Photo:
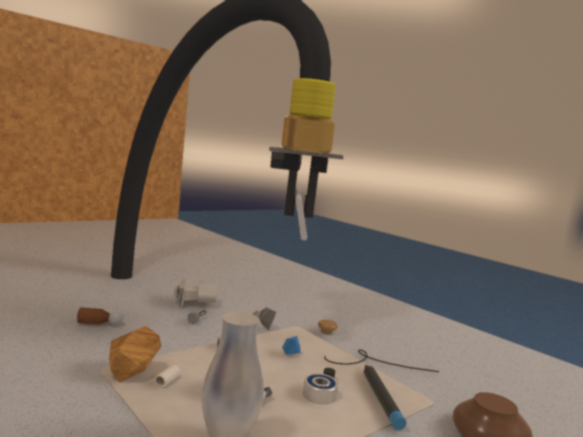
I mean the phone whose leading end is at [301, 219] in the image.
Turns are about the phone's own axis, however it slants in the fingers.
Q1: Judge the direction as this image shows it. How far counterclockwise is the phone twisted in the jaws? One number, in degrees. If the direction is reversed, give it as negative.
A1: 15
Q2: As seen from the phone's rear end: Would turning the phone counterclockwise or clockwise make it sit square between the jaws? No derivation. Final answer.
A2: counterclockwise
